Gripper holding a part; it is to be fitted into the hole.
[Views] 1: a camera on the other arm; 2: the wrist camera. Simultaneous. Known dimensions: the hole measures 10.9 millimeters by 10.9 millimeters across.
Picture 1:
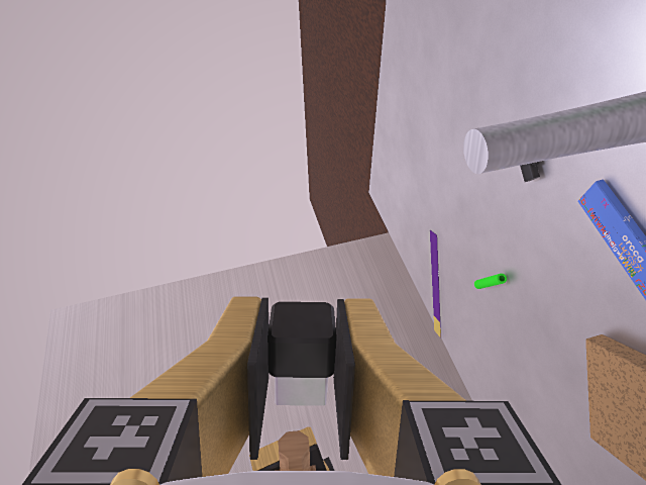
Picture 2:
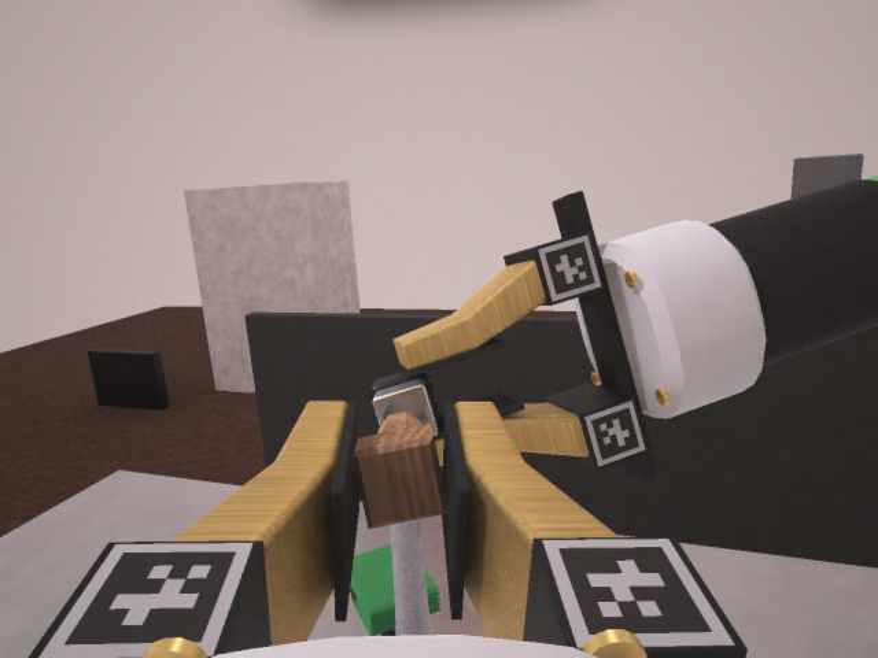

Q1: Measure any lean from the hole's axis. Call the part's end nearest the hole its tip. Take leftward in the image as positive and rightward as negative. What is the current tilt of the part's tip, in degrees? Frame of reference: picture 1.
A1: 3°

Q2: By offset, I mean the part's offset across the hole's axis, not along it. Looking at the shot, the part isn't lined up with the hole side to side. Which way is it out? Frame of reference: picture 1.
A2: Left
